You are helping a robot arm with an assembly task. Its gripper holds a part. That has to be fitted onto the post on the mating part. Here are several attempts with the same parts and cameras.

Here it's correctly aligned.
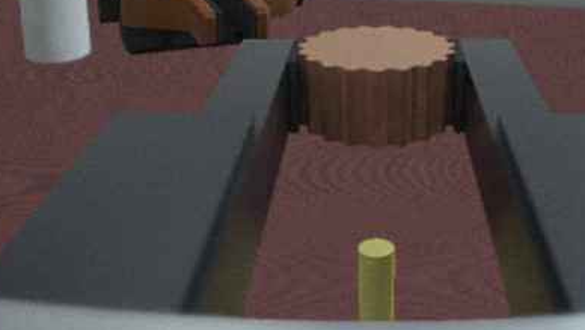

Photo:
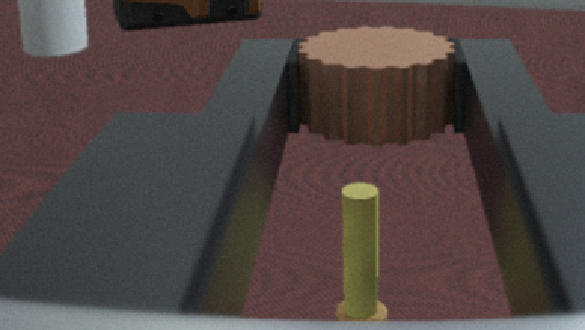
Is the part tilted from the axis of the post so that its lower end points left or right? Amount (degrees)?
0°

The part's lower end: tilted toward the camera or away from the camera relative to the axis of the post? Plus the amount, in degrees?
toward, 1°
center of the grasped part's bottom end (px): x=376, y=117
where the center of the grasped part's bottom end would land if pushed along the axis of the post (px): x=376, y=198
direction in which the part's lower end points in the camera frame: [0.00, 0.97, 0.23]

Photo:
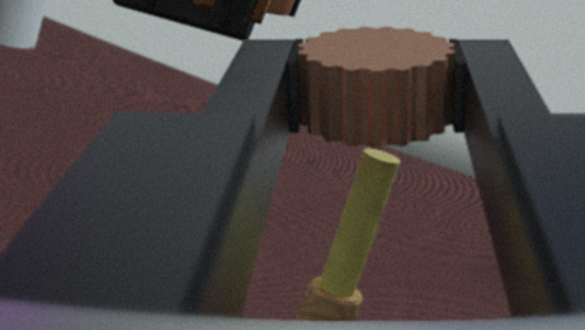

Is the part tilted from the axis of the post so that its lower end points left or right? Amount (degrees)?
right, 17°

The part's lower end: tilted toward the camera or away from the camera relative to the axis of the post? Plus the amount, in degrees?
away, 12°
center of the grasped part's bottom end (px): x=376, y=117
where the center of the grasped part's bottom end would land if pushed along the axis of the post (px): x=365, y=150
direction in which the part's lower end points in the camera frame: [0.00, 0.97, 0.25]
